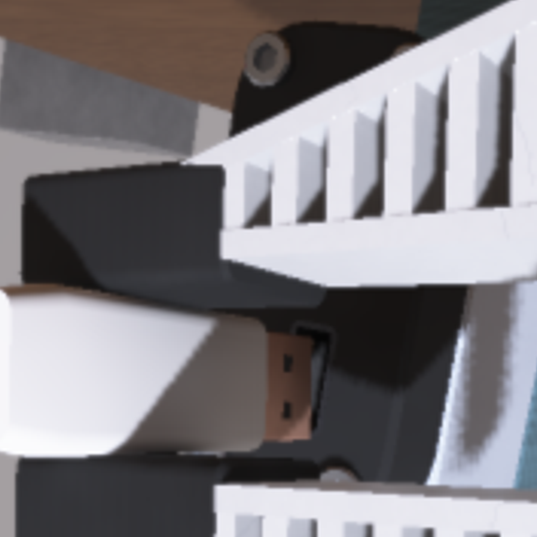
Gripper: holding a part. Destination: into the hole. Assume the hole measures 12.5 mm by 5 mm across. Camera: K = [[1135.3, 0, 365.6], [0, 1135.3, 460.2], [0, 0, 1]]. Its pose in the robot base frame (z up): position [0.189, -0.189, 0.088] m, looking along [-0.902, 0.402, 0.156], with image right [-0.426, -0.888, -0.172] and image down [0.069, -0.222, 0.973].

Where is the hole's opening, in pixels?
(306, 379)
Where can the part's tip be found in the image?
(295, 388)
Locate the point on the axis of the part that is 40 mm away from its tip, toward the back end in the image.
(64, 372)
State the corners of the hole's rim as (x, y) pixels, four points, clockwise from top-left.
(297, 325), (332, 332), (315, 432), (280, 424)
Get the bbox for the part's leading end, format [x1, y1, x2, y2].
[277, 337, 313, 440]
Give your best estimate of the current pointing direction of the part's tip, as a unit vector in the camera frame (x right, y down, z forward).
[0.44, -0.02, 0.90]
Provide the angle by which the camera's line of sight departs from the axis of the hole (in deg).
28°
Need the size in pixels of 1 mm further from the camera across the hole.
7.1
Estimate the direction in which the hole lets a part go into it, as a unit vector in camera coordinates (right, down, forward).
[0.43, -0.07, 0.90]
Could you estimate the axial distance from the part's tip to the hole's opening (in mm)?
7.1 mm
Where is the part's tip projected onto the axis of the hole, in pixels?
(277, 379)
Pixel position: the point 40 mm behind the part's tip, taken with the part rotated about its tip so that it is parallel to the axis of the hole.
(71, 394)
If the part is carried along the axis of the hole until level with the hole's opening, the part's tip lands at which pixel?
(323, 387)
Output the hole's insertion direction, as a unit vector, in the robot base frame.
[-1.00, 0.00, 0.00]
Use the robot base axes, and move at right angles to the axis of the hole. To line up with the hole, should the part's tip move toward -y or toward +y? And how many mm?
+y, 2.5 mm
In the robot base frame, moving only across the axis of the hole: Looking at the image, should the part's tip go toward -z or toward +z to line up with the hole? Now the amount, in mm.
-z, 0.6 mm
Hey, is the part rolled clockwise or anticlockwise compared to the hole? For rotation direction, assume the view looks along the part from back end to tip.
Anticlockwise
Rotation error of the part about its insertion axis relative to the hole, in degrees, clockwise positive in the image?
-11
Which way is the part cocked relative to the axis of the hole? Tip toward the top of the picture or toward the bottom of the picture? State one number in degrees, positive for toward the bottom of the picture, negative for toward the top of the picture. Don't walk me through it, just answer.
3
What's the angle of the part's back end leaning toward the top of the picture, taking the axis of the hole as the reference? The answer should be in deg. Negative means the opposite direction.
3
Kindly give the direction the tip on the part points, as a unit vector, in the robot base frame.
[-1.00, -0.03, 0.04]
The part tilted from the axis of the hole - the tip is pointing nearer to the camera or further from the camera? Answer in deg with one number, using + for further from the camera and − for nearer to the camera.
-1
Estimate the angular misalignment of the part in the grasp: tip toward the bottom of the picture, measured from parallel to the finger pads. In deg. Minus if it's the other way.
-1
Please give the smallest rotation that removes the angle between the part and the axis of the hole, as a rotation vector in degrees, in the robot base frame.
[0, -2, -2]
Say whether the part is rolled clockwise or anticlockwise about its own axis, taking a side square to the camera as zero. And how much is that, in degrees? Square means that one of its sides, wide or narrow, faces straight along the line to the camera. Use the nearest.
Anticlockwise, 3°
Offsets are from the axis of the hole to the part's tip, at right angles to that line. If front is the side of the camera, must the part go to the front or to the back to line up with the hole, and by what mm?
To the back, 2.3 mm.
